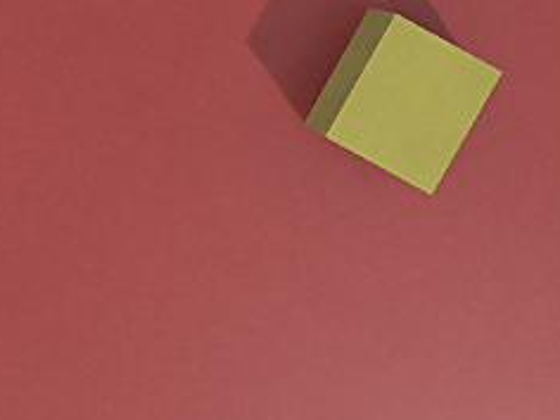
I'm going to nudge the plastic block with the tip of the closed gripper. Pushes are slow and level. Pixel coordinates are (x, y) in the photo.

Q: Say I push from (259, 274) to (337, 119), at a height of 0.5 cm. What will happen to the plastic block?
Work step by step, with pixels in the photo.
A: In the photo, it goes mostly up.
The center of mass is at (399, 98). Projected to the push's height, it's at (394, 96).
The push's line passes left of the center of mass.
Pushing up, left of the center of mass, turns it clockwise.
Answer: It slides, and turns clockwise by about 20° (seen from above).
